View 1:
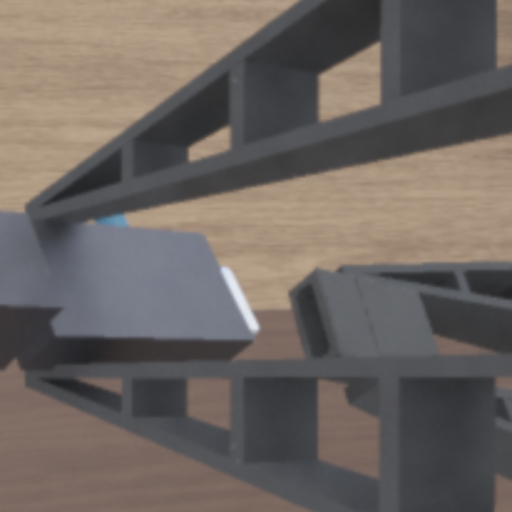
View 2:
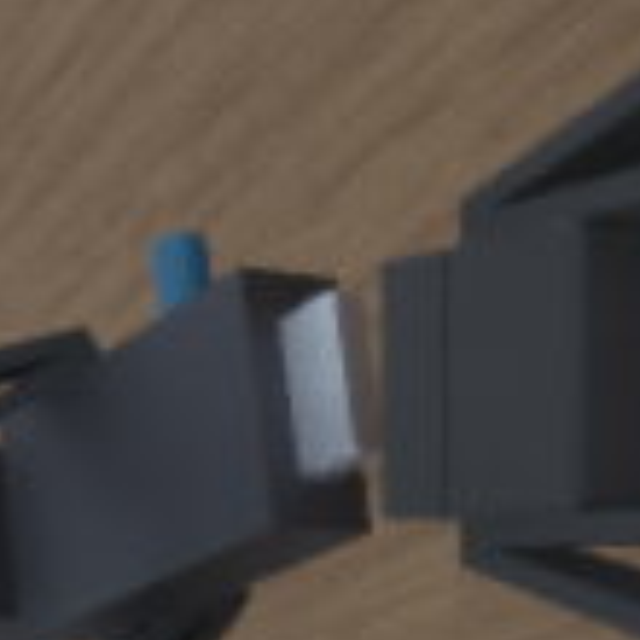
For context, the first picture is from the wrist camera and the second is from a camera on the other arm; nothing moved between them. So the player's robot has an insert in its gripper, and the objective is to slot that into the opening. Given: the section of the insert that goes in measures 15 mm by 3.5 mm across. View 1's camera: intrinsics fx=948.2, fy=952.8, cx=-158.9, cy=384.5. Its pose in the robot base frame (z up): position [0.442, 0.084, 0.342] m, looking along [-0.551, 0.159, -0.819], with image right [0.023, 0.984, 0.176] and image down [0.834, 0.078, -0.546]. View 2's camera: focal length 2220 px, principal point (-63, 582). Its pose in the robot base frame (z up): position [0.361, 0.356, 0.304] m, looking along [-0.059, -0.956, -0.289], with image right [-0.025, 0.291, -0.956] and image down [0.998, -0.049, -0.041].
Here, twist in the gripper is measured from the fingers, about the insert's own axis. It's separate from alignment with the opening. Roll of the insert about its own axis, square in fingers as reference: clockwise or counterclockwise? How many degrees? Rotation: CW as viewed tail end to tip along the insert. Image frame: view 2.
Counterclockwise, 31°

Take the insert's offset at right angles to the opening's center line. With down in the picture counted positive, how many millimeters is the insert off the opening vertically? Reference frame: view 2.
-2.6 mm

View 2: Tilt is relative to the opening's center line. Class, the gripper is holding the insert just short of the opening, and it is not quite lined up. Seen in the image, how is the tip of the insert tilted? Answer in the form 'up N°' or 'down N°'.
up 14°

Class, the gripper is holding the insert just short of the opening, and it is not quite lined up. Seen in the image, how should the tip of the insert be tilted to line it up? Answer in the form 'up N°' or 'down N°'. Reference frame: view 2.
down 14°

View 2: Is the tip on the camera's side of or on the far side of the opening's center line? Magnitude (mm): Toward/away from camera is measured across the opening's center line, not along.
Far side, 3.3 mm

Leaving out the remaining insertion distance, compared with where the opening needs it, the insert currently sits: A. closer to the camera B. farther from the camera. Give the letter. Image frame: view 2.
B

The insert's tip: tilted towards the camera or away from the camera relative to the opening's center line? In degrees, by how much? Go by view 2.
Away, 8°

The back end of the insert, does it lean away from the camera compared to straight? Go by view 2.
No

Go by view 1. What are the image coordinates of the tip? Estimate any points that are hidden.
(238, 303)

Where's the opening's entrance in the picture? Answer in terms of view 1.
(312, 321)

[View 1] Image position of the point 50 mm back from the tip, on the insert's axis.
(22, 293)

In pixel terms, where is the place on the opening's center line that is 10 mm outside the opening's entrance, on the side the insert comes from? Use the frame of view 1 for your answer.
(267, 311)

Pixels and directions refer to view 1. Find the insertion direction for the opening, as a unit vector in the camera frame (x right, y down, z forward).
[0.96, 0.17, 0.22]

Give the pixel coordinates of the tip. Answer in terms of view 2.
(358, 370)

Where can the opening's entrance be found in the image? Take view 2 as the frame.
(423, 392)

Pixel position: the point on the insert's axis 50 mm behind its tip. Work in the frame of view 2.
(60, 530)

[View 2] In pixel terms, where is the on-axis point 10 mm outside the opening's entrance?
(353, 402)

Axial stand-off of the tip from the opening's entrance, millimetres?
13.5 mm

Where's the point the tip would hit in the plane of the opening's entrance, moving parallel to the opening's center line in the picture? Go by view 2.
(453, 355)

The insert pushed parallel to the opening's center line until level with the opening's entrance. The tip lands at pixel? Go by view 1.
(298, 316)
